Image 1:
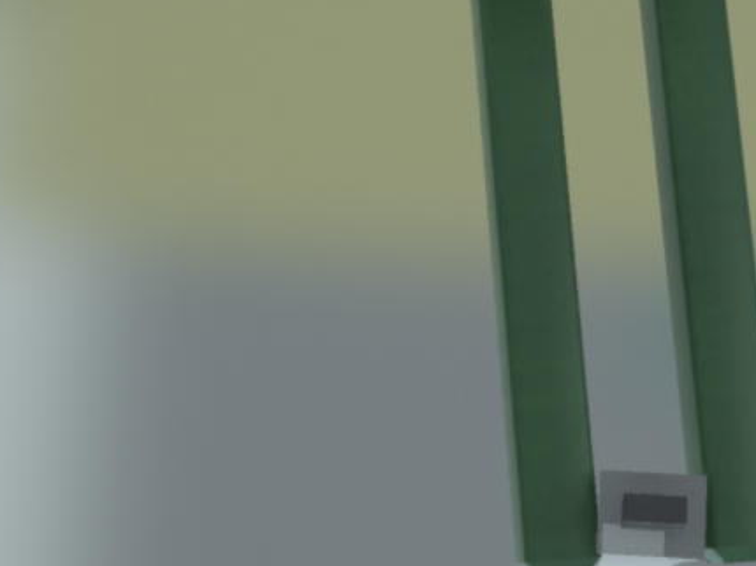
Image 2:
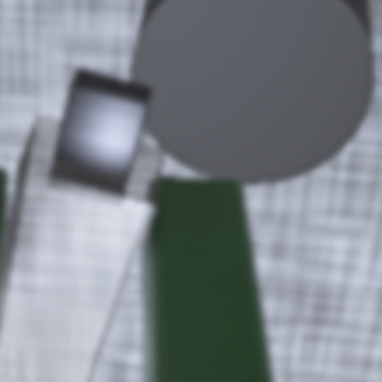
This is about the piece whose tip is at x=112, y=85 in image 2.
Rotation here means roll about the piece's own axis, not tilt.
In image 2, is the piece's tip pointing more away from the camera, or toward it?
Toward

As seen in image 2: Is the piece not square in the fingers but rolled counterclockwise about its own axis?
No

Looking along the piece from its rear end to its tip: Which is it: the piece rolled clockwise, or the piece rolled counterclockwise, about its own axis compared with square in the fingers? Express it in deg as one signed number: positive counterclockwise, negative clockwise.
8

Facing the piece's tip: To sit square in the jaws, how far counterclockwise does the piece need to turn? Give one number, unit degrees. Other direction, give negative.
8
